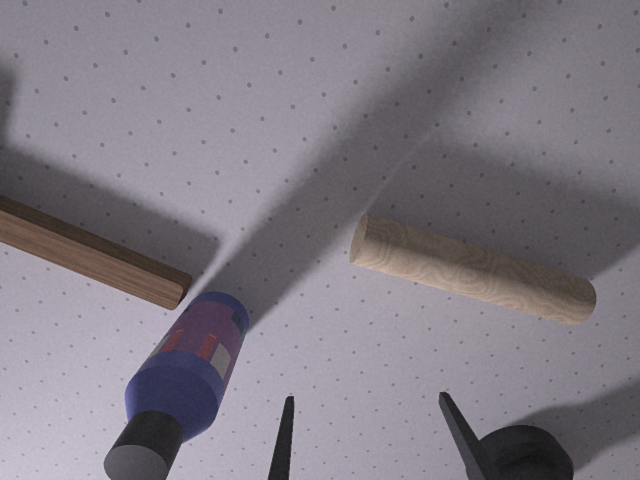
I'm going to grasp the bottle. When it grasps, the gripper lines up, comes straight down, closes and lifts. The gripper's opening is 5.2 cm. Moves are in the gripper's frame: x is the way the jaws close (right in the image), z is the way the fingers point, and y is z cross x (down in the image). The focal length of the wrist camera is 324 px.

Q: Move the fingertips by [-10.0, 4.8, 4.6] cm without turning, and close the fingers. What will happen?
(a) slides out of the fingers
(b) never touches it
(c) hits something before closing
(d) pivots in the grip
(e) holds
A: e

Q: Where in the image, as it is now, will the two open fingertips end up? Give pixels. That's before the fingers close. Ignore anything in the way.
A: [118, 411] and [215, 409]
